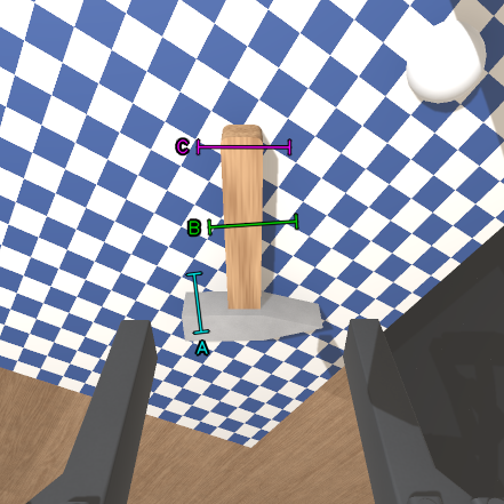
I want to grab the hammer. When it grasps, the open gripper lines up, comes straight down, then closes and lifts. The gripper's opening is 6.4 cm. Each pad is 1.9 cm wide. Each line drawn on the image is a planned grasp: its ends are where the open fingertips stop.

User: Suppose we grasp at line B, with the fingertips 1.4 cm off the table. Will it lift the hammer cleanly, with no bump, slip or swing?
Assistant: No
